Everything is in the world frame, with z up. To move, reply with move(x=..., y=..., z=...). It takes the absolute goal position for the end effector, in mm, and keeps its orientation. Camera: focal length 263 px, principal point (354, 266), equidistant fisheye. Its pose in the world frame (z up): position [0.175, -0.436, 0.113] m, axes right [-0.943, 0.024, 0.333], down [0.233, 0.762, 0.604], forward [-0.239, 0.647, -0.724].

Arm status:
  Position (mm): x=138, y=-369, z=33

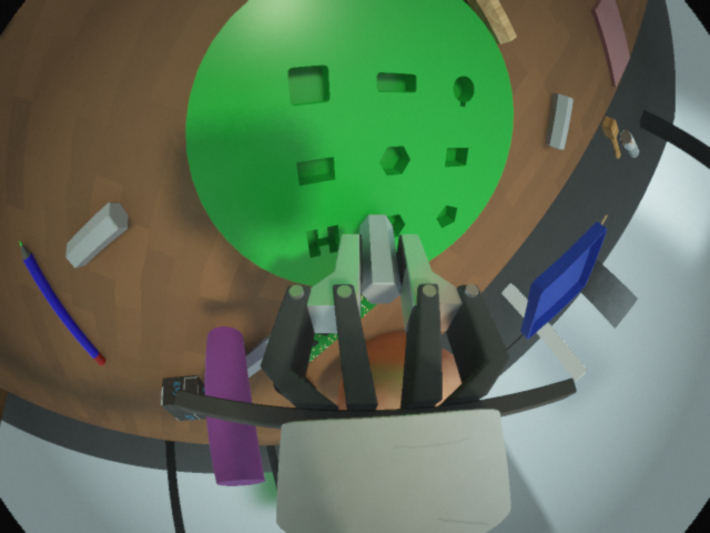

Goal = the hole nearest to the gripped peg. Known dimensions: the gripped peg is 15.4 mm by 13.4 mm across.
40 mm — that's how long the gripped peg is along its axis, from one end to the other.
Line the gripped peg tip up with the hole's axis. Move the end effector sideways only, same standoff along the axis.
move(x=128, y=-364, z=33)
